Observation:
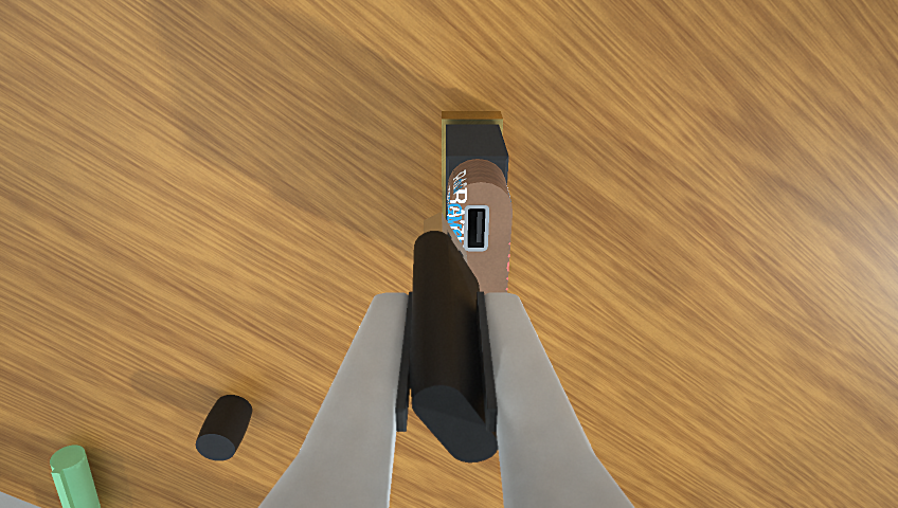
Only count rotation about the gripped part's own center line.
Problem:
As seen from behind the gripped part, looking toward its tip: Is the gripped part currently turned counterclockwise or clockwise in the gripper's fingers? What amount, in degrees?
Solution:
counterclockwise, 29 deg
